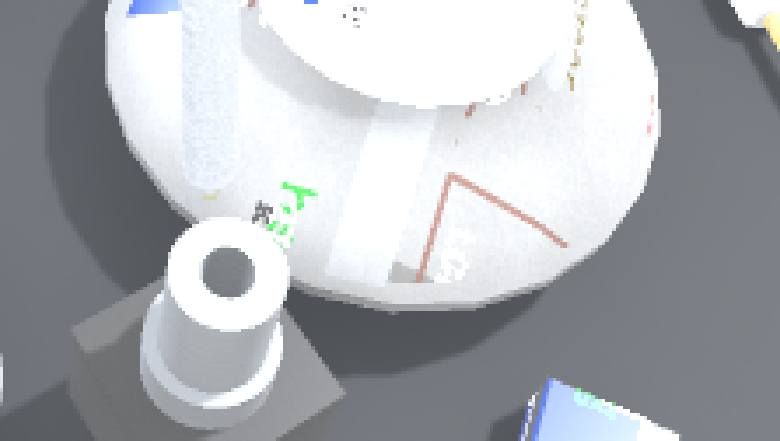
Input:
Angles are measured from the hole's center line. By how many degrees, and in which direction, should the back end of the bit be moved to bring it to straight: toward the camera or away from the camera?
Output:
8°, toward the camera
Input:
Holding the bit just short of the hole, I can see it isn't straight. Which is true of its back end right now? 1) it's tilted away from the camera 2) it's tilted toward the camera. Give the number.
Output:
1
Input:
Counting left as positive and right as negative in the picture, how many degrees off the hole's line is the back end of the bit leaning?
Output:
7°
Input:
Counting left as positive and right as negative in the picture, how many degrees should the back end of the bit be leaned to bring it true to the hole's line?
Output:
-7°
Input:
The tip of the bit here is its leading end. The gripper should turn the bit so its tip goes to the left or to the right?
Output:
So the tip goes to the left.
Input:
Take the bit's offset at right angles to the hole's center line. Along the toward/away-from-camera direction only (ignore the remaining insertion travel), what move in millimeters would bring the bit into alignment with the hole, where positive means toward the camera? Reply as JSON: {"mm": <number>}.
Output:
{"mm": 5}
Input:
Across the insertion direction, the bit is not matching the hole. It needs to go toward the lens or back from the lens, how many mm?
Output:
Toward the lens, 5 mm.
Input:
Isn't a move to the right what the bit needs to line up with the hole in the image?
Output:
Yes
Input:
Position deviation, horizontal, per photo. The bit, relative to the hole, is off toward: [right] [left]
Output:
Left
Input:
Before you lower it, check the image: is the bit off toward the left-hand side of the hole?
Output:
Yes
